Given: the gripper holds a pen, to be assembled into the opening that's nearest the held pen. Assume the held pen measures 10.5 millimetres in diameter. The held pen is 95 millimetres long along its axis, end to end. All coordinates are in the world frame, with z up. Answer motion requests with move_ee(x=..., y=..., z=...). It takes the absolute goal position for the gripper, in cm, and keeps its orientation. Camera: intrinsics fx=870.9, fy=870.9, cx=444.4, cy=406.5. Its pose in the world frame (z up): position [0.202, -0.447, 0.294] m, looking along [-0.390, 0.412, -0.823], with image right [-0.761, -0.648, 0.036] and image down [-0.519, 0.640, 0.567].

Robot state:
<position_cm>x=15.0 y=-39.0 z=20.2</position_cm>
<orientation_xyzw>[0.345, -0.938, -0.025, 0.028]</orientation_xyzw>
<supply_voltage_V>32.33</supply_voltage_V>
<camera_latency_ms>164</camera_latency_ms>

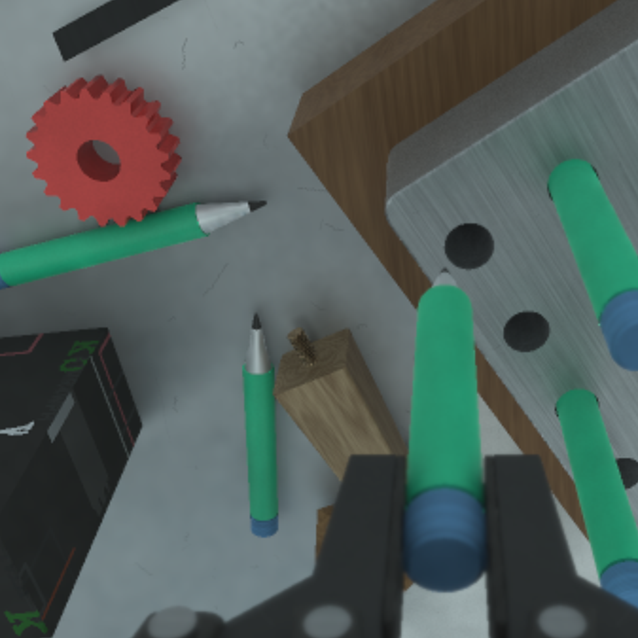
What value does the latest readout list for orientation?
[0.345, -0.938, -0.025, 0.028]

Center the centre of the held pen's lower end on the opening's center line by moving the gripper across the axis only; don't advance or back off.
move_ee(x=14.4, y=-39.3, z=20.2)
